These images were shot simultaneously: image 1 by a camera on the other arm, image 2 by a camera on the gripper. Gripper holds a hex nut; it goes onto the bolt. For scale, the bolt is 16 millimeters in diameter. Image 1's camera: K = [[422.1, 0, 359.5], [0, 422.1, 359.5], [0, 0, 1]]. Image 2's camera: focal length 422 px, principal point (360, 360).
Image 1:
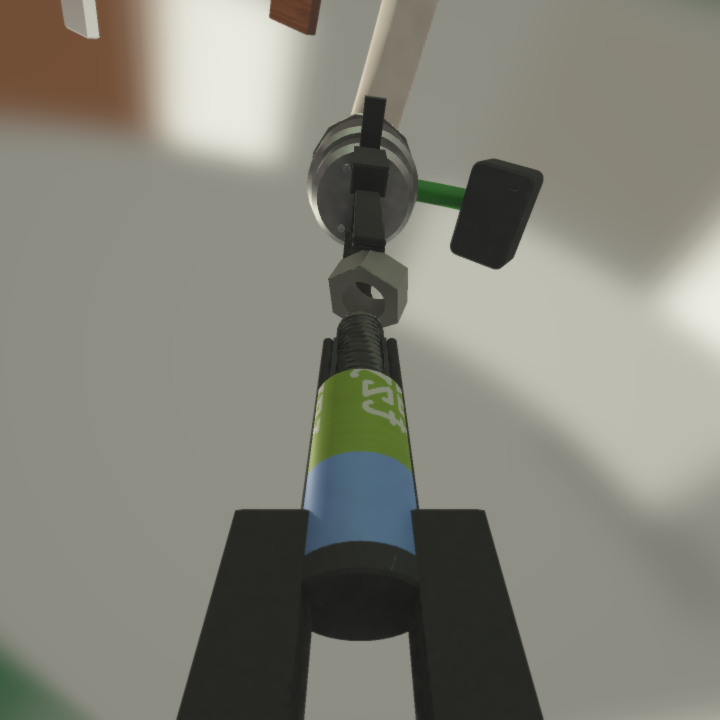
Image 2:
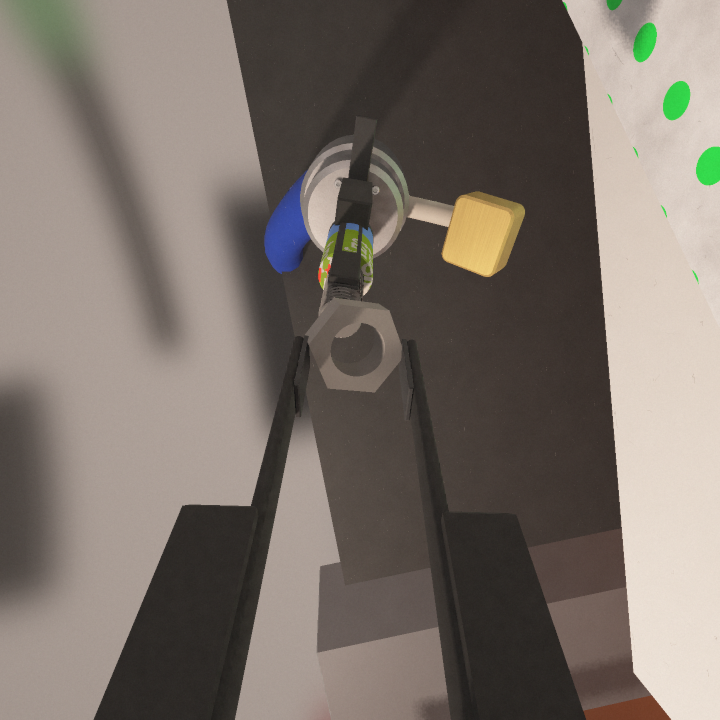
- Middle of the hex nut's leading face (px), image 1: (363, 301)
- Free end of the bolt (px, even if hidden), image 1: (360, 331)
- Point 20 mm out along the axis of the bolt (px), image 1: (360, 303)
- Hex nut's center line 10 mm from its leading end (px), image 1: (371, 286)
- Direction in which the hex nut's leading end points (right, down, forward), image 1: [-0.33, 0.67, -0.66]
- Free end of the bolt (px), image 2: (339, 319)
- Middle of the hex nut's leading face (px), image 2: (350, 339)
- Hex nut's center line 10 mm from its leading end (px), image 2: (355, 347)
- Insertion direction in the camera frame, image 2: [0.03, -0.57, 0.82]
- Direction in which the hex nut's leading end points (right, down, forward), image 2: [-0.20, -0.29, 0.94]
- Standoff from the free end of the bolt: 13 mm
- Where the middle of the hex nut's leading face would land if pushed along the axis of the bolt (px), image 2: (351, 319)
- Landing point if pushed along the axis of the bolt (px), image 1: (363, 320)

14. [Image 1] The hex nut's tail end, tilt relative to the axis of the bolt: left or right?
Right

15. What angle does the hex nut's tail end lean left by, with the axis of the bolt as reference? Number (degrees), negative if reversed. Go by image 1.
-19.4

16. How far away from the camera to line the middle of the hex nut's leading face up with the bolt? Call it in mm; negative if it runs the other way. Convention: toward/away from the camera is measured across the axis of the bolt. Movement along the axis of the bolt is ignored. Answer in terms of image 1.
4

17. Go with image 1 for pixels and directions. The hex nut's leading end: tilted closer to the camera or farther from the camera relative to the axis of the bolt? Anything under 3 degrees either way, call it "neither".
Farther

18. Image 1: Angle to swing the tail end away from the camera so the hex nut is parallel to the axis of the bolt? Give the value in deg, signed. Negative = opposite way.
10.6
